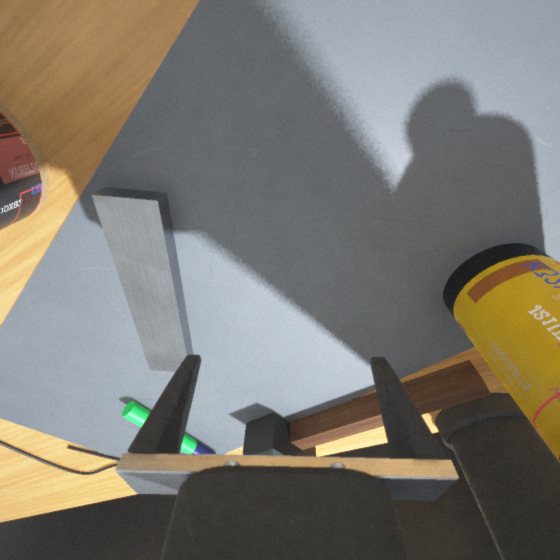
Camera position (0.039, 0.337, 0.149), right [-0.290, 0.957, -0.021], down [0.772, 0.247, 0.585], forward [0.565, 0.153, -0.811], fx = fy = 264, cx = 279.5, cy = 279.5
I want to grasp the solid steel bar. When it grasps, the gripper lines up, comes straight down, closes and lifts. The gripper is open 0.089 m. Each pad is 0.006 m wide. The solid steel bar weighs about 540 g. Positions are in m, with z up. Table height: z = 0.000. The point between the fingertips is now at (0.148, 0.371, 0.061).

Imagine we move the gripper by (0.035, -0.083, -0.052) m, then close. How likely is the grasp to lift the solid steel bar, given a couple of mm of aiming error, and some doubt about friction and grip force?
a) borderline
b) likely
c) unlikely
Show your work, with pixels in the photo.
Open fingertips: (98, 304) and (221, 305)
Their height above the table: 0.009 m
Way in: clear.
The fingers overlap it by 0.005 m from their tips.
Width at the pads: 0.035 m
Once gripped, the pads press on it about 5° from head-on.
Weight: about 540 g
Center of mass: (156, 299), 0.004 m horizontally from the middle of where it's gripped
The pads can hold that.
Answer: b

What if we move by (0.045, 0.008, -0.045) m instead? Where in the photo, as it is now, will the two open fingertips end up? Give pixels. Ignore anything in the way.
(220, 347) and (336, 348)

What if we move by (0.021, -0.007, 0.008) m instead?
(179, 390) and (343, 393)
